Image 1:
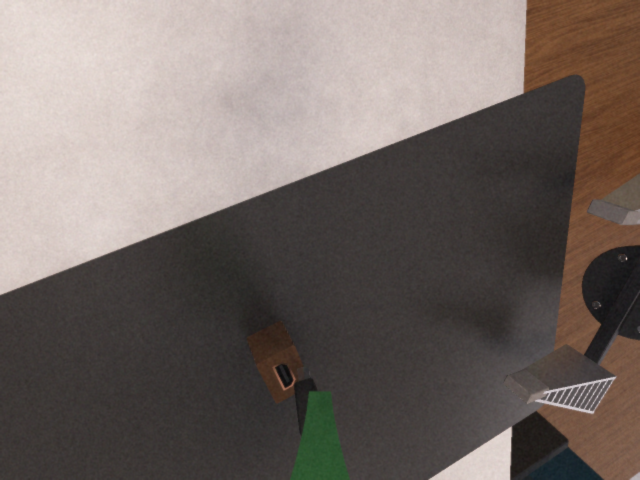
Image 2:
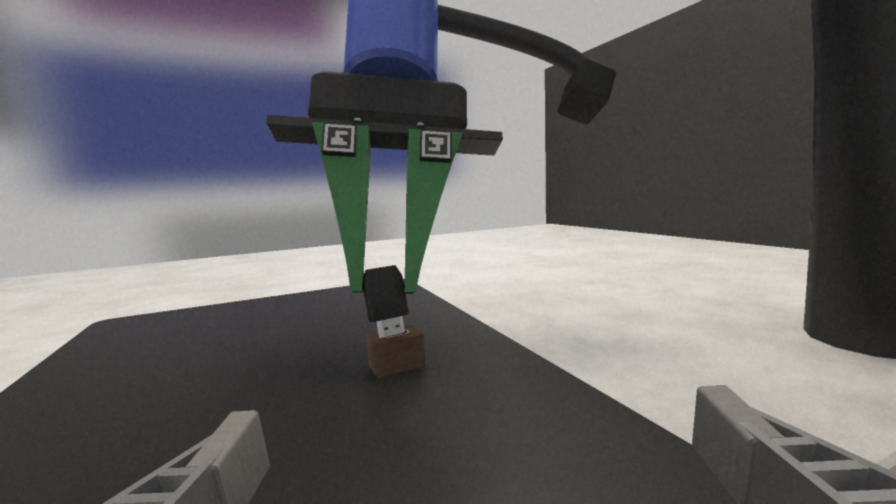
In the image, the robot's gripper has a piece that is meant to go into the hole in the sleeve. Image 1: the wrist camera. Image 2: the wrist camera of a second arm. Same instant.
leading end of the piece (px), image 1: (306, 376)
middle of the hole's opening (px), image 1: (285, 375)
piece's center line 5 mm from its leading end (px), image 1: (307, 386)
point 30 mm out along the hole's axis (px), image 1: (310, 431)
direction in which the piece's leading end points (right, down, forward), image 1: [-0.16, -0.51, 0.84]
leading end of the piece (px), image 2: (392, 335)
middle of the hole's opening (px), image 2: (394, 334)
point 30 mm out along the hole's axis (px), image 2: (390, 280)
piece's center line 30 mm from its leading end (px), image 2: (382, 278)
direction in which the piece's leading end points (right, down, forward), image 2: [0.18, 0.98, -0.05]
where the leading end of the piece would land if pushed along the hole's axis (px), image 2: (392, 340)
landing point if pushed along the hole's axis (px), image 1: (304, 372)

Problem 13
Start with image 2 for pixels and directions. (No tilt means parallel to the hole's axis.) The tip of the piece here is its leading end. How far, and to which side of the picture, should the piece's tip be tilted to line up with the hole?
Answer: 6° to the left

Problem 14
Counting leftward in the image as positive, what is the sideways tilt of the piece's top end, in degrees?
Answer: 6°

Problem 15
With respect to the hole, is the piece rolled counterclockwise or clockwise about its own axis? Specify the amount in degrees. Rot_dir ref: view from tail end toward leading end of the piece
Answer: 0°

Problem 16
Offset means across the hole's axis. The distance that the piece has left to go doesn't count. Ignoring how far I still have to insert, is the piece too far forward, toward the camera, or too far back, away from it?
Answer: It's too far forward.

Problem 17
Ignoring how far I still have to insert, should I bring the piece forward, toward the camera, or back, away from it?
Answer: I should bring it back.

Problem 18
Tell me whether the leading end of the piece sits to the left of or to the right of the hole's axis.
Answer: left

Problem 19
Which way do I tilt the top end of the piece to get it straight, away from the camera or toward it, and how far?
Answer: Toward the camera, 13 degrees

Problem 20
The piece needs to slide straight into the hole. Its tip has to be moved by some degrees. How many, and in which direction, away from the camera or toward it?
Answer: 13 degrees, away from the camera.

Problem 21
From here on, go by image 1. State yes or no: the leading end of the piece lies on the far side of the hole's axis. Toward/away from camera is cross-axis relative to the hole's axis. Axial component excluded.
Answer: yes

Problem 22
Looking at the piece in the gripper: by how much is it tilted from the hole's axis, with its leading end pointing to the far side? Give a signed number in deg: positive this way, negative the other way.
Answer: -1
